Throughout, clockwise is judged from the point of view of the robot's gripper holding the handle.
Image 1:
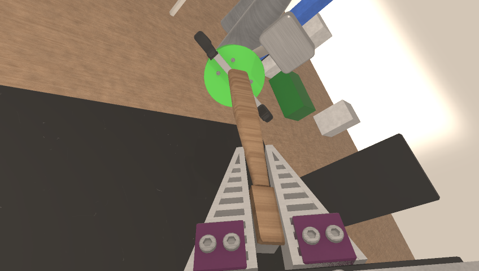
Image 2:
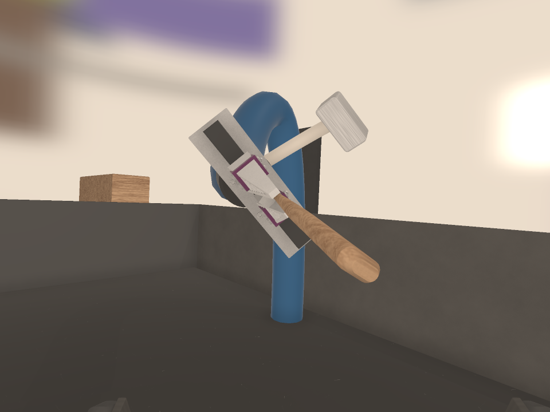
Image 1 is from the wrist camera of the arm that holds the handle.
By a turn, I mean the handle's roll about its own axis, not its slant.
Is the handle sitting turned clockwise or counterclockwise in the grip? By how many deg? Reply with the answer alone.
Clockwise, 17.2 degrees

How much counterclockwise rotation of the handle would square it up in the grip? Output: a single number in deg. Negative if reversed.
17.2

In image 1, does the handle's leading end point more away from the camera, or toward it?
Away
